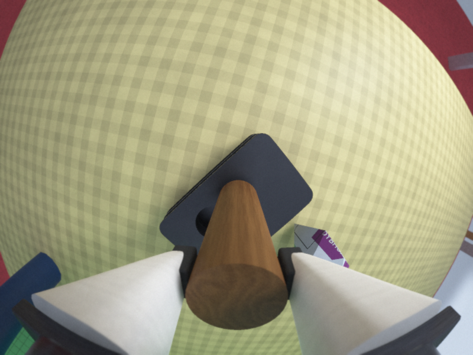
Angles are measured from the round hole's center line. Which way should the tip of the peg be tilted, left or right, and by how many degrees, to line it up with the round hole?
Left, 6 degrees
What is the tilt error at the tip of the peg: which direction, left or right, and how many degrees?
Right, 6°
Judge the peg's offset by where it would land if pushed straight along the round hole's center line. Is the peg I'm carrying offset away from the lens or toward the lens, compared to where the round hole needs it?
It's offset toward the lens.
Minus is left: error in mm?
22 mm
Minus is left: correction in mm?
-22 mm
